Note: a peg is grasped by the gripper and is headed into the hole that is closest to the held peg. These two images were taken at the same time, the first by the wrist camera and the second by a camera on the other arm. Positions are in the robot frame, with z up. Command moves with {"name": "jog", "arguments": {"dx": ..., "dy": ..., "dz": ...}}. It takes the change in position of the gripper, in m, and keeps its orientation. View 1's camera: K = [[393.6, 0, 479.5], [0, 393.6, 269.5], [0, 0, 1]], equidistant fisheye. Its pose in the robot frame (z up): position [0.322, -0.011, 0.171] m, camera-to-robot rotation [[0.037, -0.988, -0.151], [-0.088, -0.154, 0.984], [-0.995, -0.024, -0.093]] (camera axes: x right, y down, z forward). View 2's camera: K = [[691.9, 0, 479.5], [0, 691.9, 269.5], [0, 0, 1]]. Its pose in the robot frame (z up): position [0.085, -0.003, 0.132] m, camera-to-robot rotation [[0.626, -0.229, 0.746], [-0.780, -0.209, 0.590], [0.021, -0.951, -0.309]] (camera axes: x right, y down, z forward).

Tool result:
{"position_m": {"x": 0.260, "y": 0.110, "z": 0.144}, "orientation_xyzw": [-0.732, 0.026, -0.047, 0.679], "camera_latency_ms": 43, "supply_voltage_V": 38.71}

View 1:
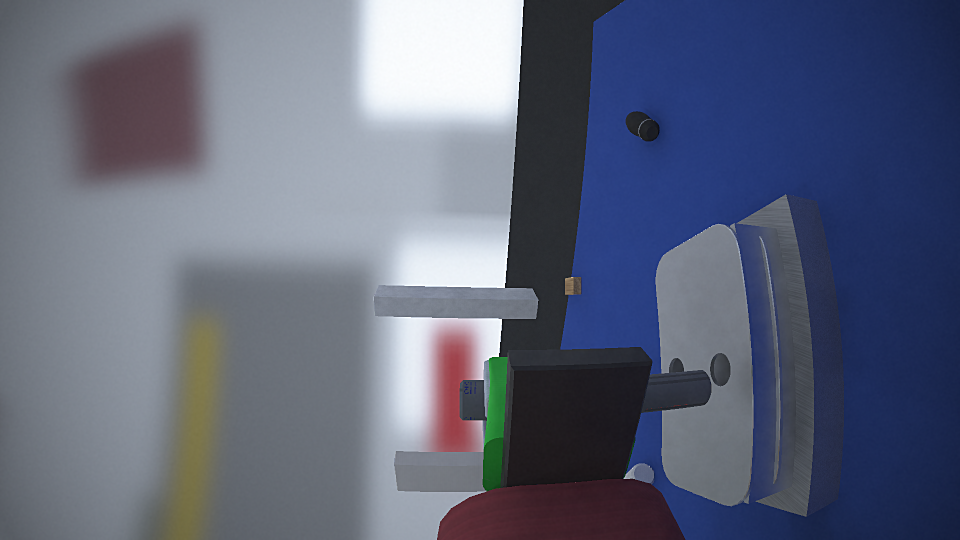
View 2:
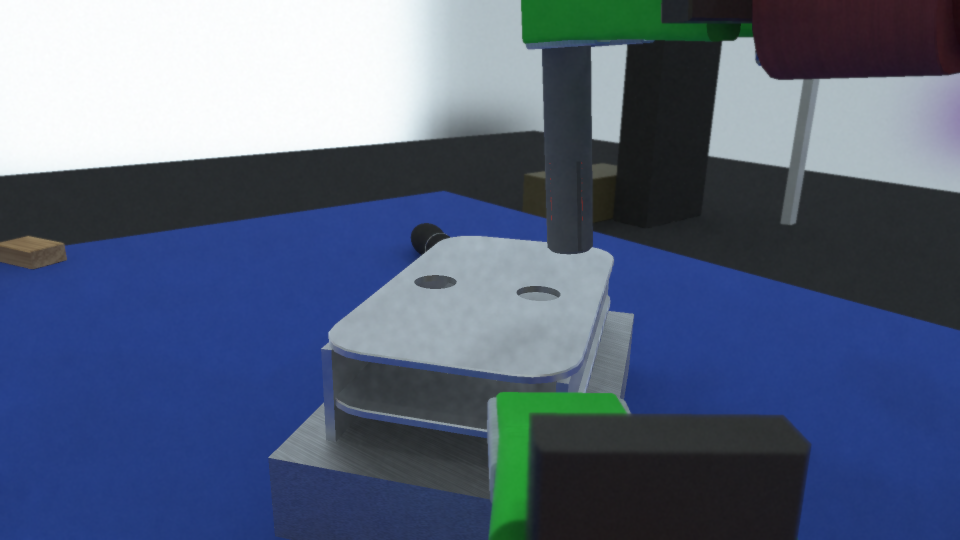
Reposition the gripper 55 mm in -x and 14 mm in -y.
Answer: {"name": "jog", "arguments": {"dx": -0.055, "dy": -0.014, "dz": 0.000}}

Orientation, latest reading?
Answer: [-0.732, 0.026, -0.047, 0.679]
